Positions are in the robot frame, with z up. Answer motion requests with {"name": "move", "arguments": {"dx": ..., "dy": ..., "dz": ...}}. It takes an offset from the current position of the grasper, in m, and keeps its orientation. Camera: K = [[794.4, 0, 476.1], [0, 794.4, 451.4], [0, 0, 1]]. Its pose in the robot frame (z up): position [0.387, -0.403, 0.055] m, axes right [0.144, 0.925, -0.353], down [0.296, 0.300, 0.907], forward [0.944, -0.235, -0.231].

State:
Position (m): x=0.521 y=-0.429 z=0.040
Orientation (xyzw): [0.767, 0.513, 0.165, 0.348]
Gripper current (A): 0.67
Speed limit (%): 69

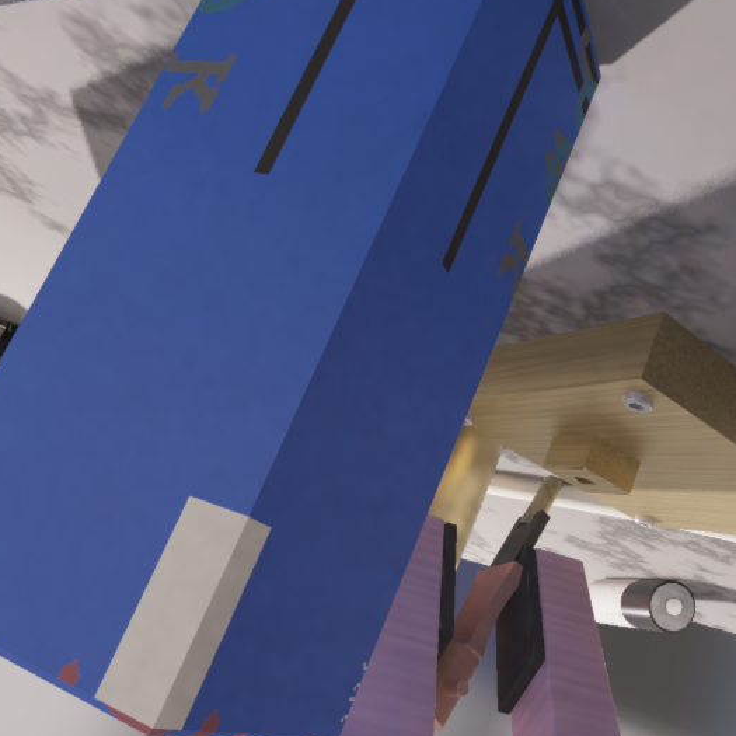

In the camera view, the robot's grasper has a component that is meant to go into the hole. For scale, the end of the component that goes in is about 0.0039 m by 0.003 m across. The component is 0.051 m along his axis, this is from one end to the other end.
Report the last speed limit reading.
69%

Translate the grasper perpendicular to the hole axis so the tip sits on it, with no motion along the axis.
{"name": "move", "arguments": {"dx": 0.005, "dy": 0.005, "dz": 0.000}}

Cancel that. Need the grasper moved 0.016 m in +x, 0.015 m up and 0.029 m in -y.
{"name": "move", "arguments": {"dx": 0.016, "dy": -0.029, "dz": 0.015}}
